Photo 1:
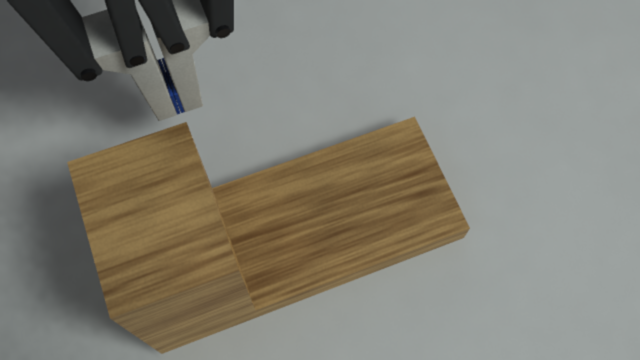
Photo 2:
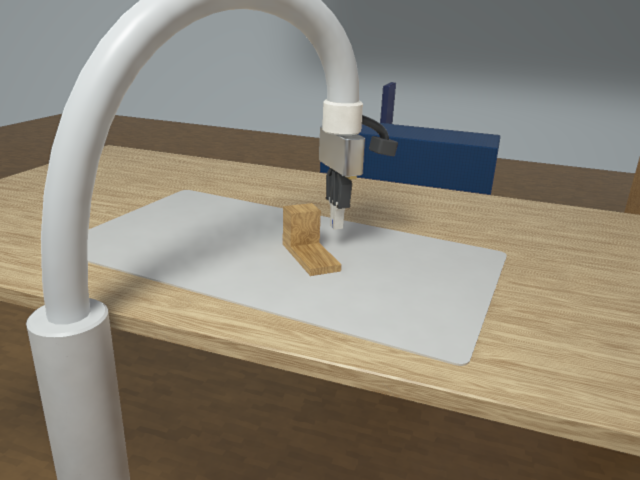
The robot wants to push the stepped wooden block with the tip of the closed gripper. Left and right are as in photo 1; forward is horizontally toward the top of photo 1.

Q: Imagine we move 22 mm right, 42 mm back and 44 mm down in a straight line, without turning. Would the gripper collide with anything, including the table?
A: Yes
